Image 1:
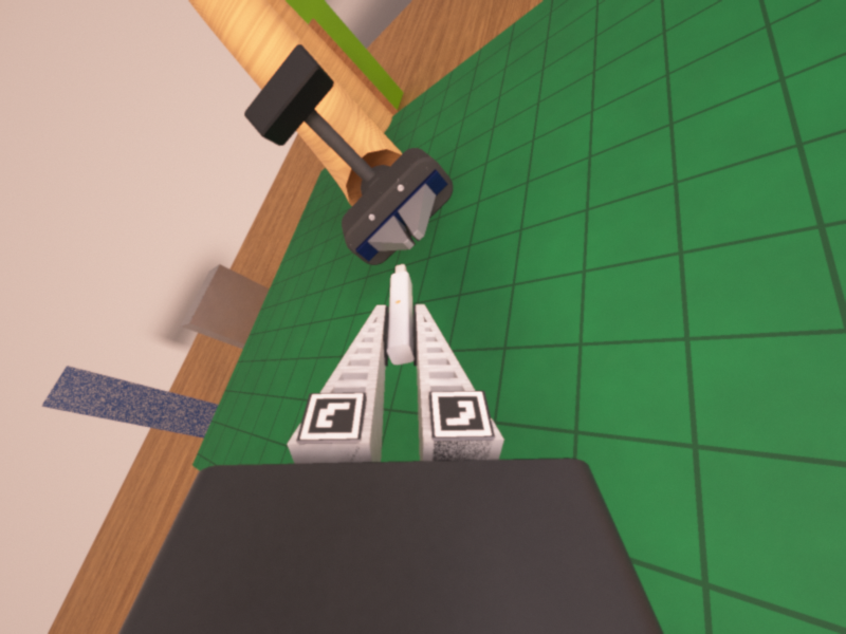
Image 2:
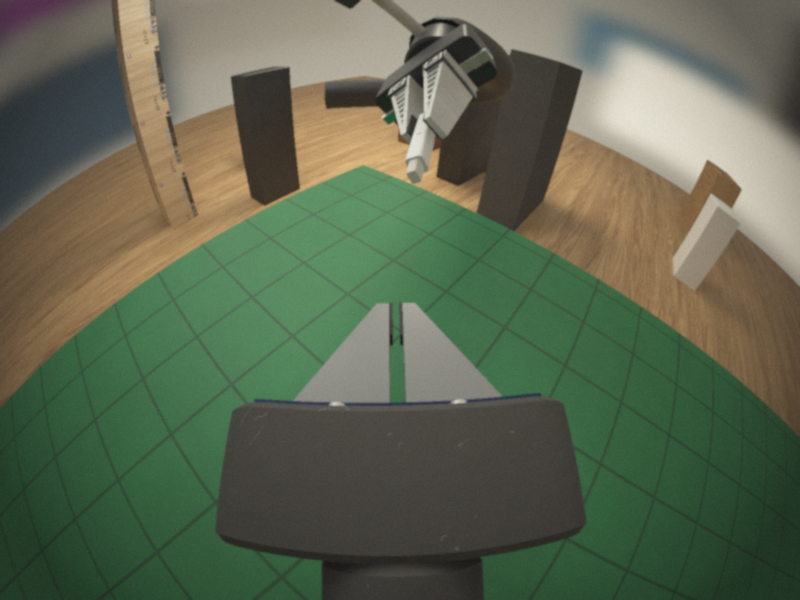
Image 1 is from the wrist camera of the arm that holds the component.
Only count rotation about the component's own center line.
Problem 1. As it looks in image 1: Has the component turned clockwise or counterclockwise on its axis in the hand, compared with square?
Counterclockwise
